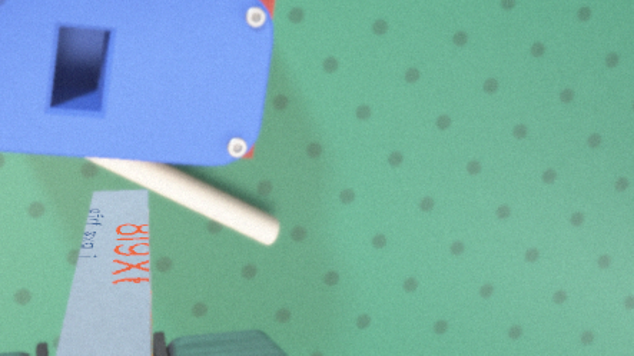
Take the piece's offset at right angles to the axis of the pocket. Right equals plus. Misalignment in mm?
3.3 mm
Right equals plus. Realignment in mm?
-3.3 mm
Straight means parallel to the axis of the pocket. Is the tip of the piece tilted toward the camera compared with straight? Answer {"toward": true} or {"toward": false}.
{"toward": false}
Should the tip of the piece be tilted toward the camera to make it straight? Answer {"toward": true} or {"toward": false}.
{"toward": true}
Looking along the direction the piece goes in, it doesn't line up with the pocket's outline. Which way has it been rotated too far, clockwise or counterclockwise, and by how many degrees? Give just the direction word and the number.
counterclockwise 9
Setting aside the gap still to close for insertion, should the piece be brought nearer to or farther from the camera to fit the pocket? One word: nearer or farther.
nearer
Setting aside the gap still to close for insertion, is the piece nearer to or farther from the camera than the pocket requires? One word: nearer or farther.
farther
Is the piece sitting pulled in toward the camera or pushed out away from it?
Pushed out away from the camera, 7.2 mm.
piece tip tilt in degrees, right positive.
6
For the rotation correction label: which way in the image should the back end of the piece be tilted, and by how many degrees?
Right, 6°
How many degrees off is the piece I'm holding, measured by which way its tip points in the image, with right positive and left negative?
6°
